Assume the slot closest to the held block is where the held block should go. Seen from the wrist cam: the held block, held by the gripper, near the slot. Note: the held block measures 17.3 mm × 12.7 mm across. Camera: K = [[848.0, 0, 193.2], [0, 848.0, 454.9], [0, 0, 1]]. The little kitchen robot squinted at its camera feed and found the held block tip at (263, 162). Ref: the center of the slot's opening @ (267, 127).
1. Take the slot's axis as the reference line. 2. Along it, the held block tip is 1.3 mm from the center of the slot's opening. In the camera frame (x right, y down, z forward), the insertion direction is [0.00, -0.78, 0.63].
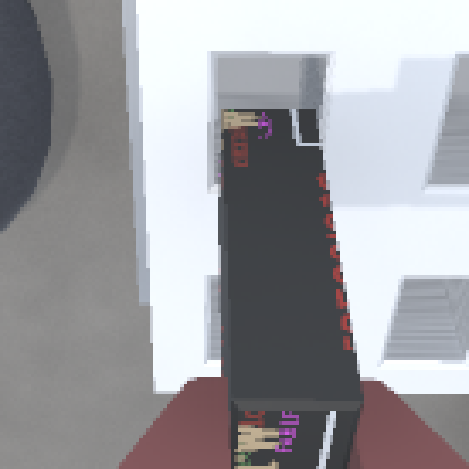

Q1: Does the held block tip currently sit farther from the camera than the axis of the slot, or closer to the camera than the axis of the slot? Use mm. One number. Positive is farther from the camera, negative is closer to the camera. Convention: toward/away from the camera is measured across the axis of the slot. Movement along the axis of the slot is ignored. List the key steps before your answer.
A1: Tip at (263, 162), slot at (267, 127)
Gap along the axis ≈ 1.3 mm
Pushed straight in, it lands at (263, 157)
Its miss has a component of 28.9 px farther from the camera
Scale that way ≈ 6.36 px/mm
Offset = 28.9 / 6.36 = 4.5 mm
Final answer: 4.5
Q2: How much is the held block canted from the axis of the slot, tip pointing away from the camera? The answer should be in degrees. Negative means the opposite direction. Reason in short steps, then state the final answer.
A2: If it were straight, the held block would be seen about 32° from end-on
It's seen about 32° from end-on
Its tail end leans 32 - 32 = 0°
Final answer: 0
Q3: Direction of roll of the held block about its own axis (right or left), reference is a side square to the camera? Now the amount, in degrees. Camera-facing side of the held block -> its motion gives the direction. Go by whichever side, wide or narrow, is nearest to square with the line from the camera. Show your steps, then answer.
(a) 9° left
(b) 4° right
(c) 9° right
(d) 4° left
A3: Across its tip, its midline runs from (224, 162) to (302, 163)
Square to the camera, that would run from (225, 167) to (302, 157)
So it's rolled about 9° right
Final answer: c
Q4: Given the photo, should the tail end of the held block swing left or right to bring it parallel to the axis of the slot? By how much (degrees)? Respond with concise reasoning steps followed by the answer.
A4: Tip at (263, 162)
50 mm back along its center line: (286, 424)
If it were straight, that would be at (286, 424)
The difference has a component of 0.0 px left
At about 9.4 px/mm, that's 0.0 / 9.4 = 0.0 mm
Its tail end leans asin(0.0 / 50) = 0° that way
Final answer: 0°
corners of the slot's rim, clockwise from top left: (216, 58), (329, 59), (312, 188), (213, 188)
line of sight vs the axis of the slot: 30°
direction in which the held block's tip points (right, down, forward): [0.00, -0.78, 0.63]
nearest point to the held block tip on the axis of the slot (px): (268, 132)
